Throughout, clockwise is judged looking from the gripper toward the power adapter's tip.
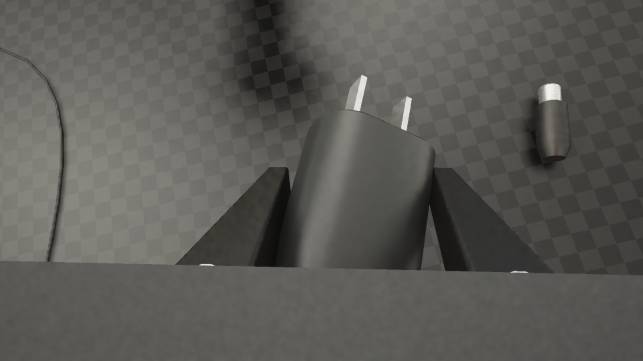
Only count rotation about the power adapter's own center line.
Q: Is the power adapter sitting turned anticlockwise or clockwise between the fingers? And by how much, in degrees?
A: Clockwise, 28°

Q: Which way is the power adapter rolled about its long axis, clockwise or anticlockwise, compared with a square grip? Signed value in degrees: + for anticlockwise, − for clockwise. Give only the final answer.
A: -28
